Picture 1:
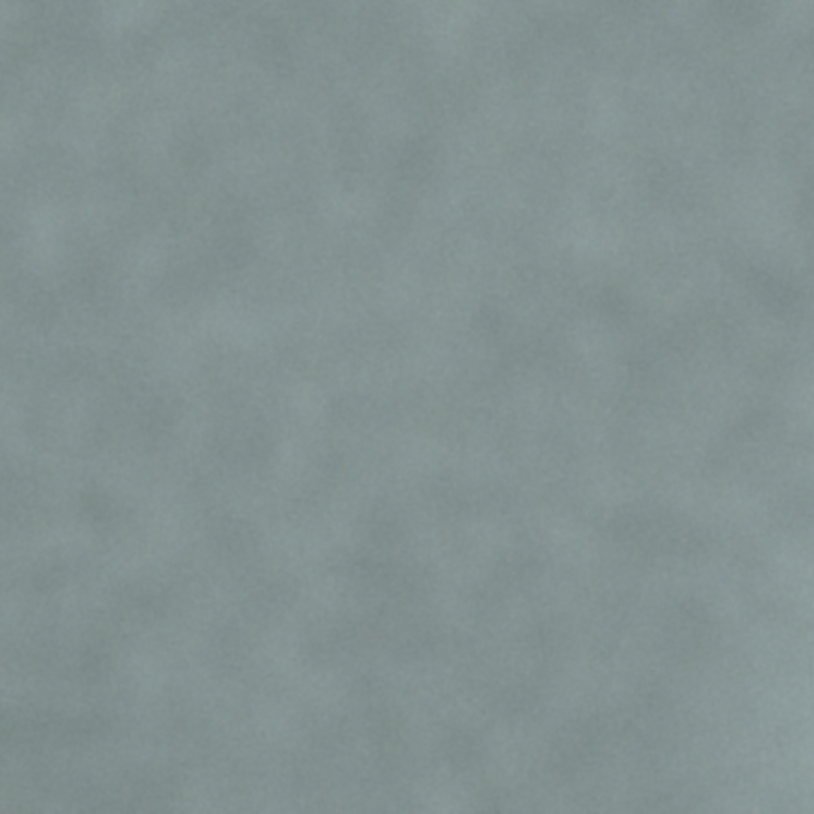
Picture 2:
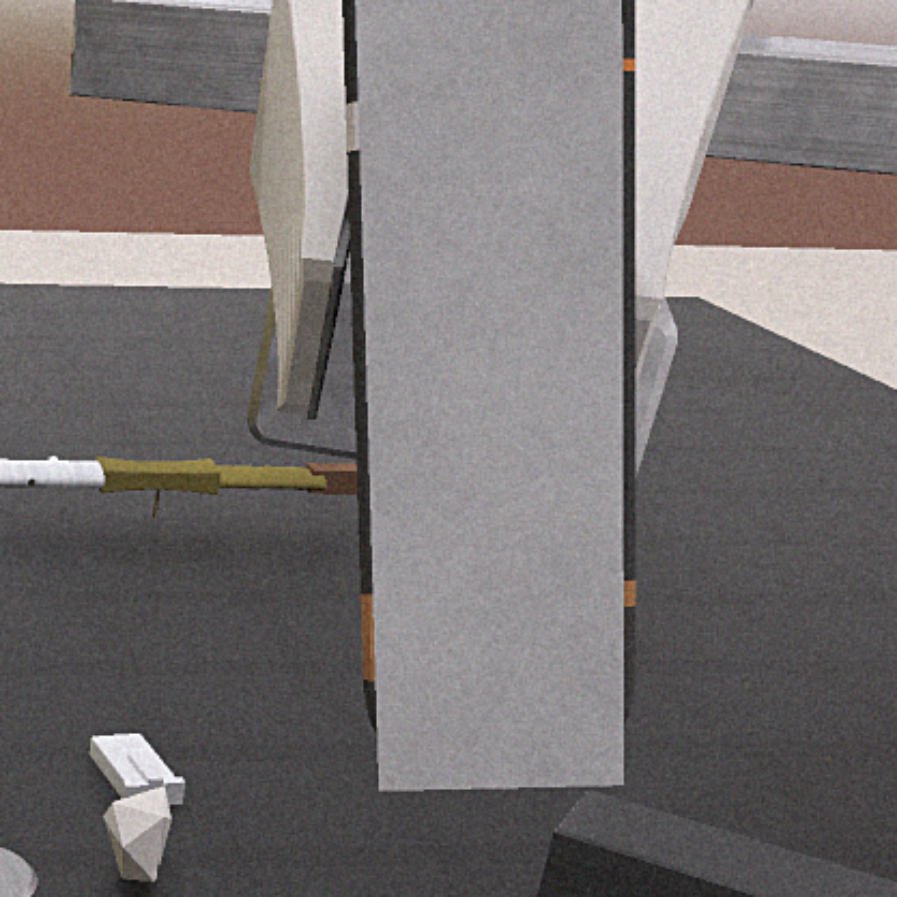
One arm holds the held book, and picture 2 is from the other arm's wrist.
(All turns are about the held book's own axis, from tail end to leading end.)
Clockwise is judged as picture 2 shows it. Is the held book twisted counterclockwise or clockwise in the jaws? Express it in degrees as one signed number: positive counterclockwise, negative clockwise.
12
